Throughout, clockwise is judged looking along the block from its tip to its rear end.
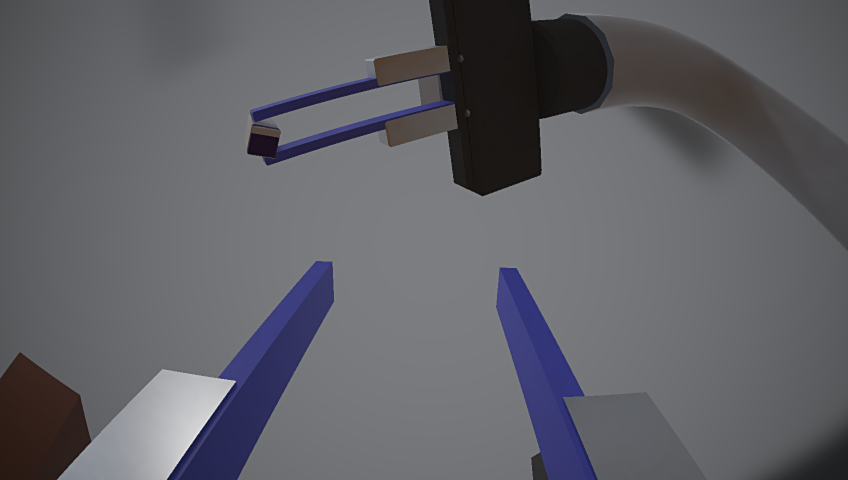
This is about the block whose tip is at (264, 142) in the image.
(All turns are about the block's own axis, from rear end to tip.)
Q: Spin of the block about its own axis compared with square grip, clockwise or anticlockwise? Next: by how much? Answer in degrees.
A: 27.1° clockwise
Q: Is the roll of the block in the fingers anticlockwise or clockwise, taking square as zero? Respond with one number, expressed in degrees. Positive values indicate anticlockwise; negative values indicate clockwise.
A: -27.1
